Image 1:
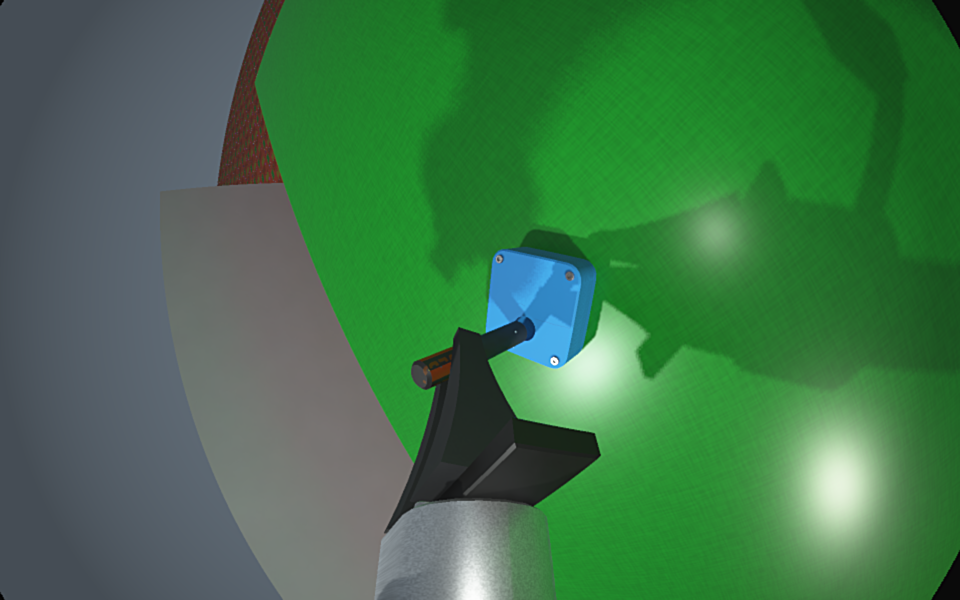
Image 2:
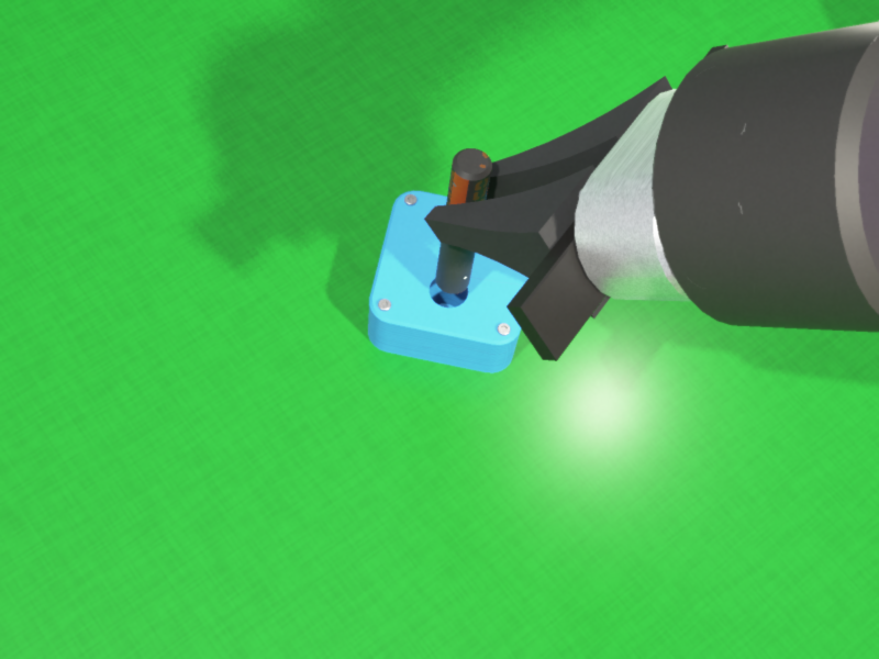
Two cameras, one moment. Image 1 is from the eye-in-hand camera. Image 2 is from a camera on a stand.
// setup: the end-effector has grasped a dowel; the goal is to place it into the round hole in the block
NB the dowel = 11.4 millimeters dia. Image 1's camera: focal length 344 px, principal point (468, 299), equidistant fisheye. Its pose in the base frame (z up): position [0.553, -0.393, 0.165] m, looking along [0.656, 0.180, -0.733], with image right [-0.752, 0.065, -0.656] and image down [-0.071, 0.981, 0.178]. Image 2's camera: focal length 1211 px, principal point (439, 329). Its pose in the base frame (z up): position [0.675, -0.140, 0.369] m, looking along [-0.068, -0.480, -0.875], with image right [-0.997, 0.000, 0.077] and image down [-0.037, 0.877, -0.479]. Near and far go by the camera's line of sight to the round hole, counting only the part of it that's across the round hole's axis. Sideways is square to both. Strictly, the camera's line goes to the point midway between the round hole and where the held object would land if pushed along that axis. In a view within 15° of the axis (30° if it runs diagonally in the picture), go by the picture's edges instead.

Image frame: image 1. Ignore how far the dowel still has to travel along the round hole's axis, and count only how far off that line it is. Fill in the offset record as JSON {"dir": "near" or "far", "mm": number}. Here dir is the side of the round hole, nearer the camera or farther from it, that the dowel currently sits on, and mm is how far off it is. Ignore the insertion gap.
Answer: {"dir": "near", "mm": 0.7}
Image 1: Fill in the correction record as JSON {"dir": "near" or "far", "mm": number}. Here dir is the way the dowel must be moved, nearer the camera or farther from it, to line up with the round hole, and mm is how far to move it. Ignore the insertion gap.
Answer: {"dir": "far", "mm": 0.7}
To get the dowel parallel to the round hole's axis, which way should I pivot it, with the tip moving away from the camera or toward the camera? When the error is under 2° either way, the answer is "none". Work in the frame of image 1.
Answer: none
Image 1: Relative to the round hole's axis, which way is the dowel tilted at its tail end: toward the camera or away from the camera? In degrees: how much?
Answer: 0°
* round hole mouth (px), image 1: (524, 328)
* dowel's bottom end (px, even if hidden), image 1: (518, 331)
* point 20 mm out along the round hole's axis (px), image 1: (501, 339)
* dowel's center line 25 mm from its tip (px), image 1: (488, 345)
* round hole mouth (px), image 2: (448, 290)
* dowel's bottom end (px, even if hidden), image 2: (452, 280)
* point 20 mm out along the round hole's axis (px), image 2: (454, 259)
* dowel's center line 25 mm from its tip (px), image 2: (459, 239)
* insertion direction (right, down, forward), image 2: [-0.08, 0.48, 0.87]
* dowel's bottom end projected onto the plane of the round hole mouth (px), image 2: (450, 290)
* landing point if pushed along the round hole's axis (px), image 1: (525, 328)
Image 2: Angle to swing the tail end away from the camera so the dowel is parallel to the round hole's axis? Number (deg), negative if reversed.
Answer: 0
